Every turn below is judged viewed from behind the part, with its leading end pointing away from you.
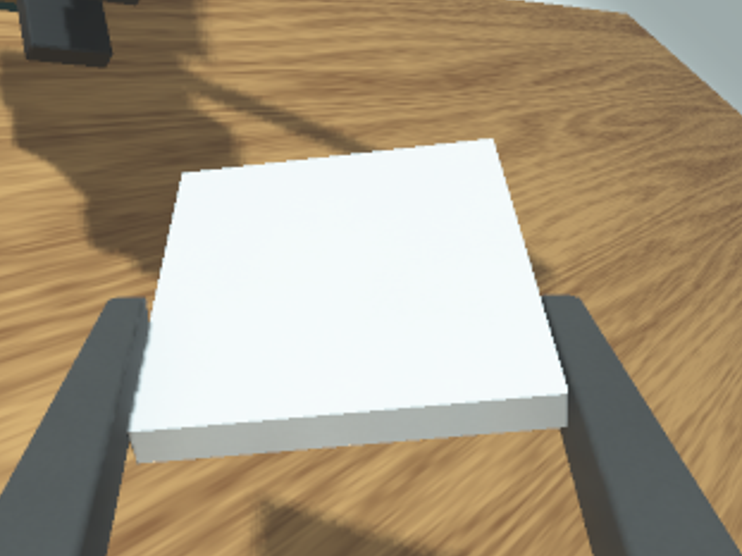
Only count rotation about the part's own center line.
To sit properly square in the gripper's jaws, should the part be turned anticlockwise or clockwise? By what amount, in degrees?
clockwise, 7°
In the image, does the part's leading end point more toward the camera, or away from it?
away
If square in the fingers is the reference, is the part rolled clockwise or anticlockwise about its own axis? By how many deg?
anticlockwise, 7°
